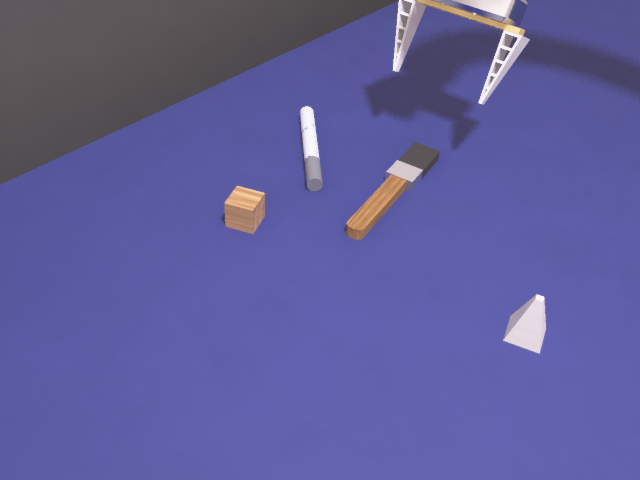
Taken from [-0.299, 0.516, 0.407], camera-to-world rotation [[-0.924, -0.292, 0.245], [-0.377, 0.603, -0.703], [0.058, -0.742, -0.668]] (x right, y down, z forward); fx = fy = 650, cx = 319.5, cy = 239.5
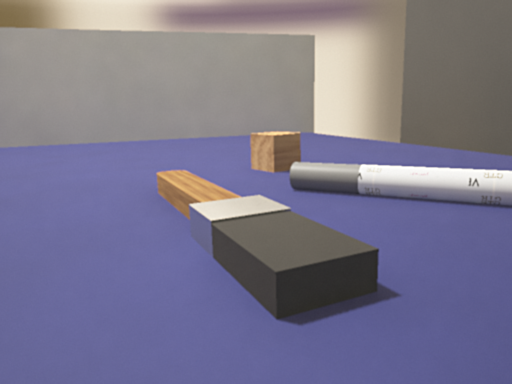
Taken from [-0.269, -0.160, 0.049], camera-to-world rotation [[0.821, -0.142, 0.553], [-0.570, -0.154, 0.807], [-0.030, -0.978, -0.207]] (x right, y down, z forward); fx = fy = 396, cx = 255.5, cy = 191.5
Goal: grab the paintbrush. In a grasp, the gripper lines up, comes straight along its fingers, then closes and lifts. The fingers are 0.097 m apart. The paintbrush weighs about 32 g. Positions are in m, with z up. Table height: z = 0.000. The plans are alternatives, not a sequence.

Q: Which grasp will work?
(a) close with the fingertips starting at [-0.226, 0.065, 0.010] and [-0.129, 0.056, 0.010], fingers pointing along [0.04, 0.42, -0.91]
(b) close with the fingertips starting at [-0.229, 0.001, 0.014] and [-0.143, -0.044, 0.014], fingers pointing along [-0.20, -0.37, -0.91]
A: (a)

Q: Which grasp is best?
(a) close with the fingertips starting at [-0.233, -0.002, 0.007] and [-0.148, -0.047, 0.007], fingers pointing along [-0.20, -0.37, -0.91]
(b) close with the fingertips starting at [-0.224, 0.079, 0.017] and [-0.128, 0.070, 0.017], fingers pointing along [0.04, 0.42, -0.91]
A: (a)

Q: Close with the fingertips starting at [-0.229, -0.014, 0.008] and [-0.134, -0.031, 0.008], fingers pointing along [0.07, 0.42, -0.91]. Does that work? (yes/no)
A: yes
